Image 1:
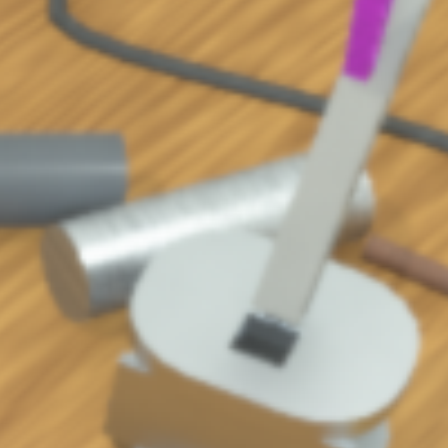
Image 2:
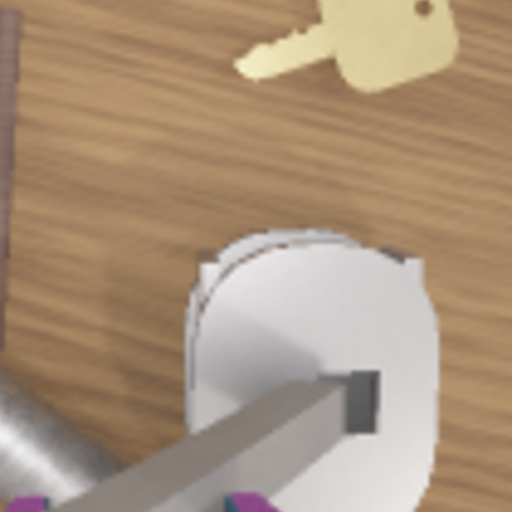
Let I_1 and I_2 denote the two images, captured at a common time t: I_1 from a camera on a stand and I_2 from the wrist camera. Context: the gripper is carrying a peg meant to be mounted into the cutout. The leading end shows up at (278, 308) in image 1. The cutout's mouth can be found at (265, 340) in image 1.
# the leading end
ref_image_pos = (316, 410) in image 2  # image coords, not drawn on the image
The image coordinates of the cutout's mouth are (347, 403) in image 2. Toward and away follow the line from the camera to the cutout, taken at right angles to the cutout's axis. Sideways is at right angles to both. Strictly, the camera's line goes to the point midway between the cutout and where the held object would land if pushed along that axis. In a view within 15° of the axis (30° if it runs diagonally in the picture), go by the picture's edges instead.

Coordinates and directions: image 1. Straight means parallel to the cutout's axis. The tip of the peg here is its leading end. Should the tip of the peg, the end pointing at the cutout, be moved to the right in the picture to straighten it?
Yes

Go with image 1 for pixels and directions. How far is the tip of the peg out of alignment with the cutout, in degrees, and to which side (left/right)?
5.4 degrees, left

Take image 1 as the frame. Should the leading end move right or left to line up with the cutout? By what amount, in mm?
left, 1.0 mm

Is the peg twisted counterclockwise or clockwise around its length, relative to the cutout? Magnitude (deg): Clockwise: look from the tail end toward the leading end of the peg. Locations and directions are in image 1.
clockwise, 0.6°

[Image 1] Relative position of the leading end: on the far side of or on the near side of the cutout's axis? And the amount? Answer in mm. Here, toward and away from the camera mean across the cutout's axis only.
far side, 6.1 mm

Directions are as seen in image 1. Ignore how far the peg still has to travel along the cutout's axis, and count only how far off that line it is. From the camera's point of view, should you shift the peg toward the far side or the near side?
The near side

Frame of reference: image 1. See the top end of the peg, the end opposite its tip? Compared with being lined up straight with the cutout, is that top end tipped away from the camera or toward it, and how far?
Away from the camera, 26.1 degrees.

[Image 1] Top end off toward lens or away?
away
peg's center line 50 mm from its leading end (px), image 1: (366, 85)
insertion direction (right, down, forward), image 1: [0.01, 0.65, 0.76]
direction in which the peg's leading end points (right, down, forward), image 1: [-0.23, 0.87, 0.44]
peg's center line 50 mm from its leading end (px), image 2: (203, 485)
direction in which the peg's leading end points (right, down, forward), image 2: [0.50, 0.02, 0.86]
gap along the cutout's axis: 3.6 mm
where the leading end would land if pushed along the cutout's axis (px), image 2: (313, 405)
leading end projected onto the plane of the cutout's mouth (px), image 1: (275, 320)

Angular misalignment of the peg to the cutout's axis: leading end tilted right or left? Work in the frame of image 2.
right

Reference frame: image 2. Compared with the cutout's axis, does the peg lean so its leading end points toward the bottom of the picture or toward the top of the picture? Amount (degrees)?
down, 0.9°

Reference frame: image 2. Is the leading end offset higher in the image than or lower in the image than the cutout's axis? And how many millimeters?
lower, 0.1 mm
